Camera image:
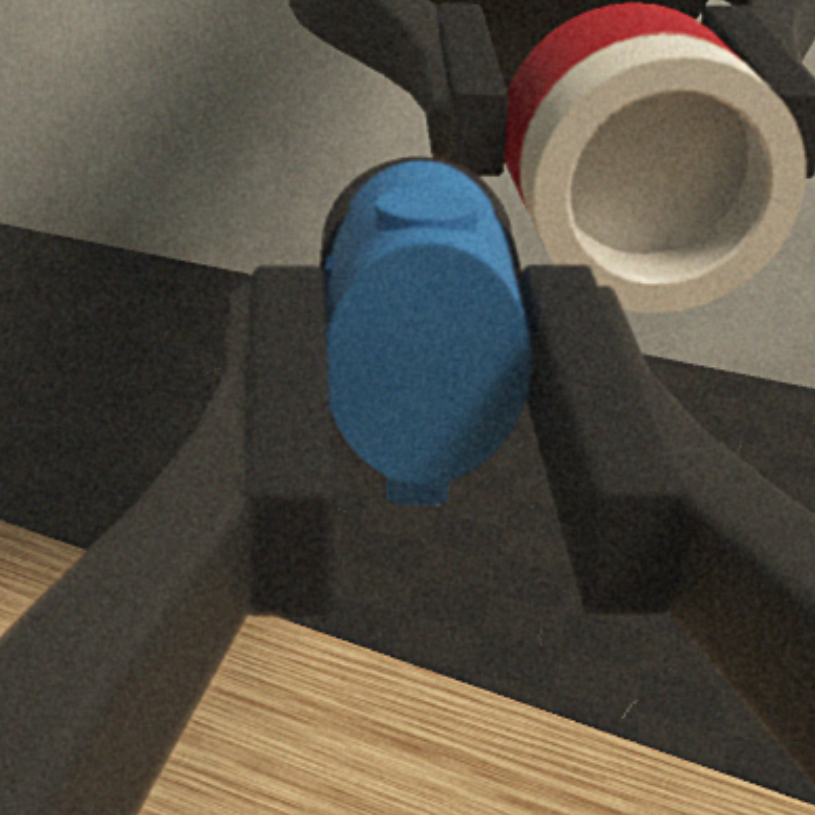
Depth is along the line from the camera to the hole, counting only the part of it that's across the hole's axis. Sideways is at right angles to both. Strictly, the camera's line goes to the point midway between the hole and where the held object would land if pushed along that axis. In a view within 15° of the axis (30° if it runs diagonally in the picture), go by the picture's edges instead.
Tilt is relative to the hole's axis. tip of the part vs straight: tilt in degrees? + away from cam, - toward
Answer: +6°
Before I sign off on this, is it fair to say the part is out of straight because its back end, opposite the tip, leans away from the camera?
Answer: No
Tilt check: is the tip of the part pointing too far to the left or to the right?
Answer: right
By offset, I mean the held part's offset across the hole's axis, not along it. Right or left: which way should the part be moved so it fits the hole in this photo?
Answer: right
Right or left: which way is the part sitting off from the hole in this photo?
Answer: left
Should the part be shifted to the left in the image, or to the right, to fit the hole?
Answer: It should be shifted to the right.
